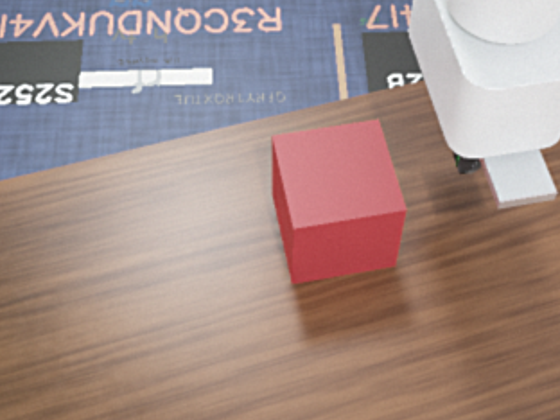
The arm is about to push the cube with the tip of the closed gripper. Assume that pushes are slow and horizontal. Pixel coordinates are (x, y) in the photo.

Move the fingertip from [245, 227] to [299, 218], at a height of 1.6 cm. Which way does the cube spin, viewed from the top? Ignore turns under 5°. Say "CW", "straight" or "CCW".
straight

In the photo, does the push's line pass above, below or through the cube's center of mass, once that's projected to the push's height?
Through it

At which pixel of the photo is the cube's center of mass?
[335, 202]

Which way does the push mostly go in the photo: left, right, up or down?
right
